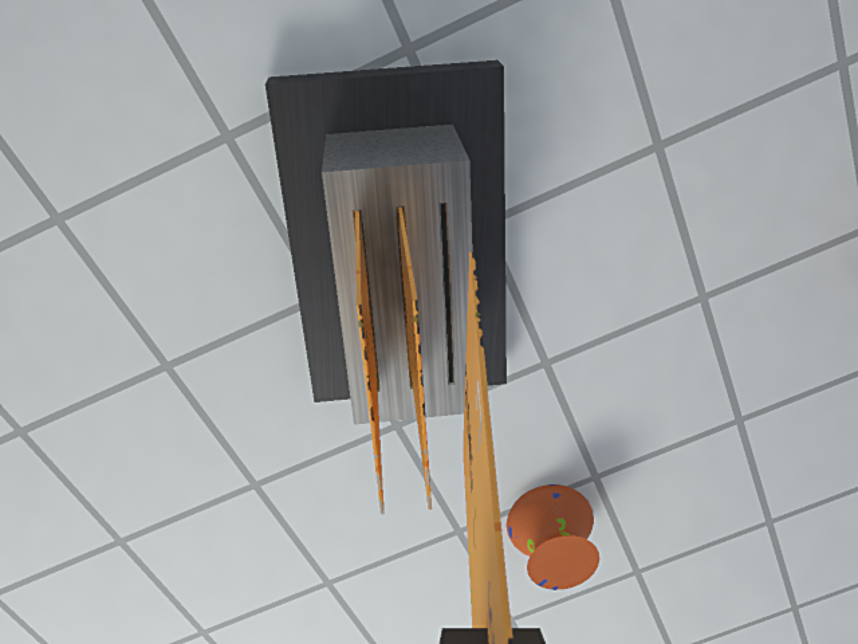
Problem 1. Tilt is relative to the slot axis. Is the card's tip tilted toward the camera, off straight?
Yes.
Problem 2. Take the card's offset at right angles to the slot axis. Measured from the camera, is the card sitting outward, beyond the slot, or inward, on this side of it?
Inward
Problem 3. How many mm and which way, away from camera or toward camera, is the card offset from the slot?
5.8 mm toward the camera.
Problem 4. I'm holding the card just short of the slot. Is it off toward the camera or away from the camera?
It's off toward the camera.
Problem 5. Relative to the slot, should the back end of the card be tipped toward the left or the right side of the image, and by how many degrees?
Toward the right side, 6 degrees
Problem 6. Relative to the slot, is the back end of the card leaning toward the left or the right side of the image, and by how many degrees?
Toward the left side, 6 degrees
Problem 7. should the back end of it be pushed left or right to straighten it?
right
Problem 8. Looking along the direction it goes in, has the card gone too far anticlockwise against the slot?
No
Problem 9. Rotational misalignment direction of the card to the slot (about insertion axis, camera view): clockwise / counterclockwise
clockwise
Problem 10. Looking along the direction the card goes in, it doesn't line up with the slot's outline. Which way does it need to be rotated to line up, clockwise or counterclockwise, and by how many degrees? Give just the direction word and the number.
counterclockwise 3
